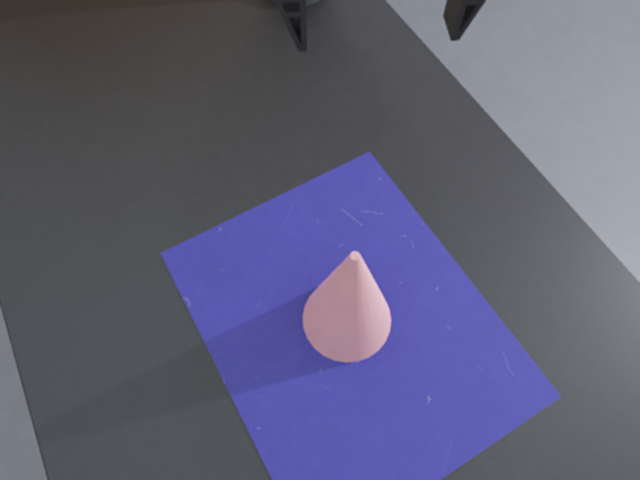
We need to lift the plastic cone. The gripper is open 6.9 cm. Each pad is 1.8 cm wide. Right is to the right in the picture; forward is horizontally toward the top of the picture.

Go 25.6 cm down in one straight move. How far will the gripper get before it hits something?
All the way
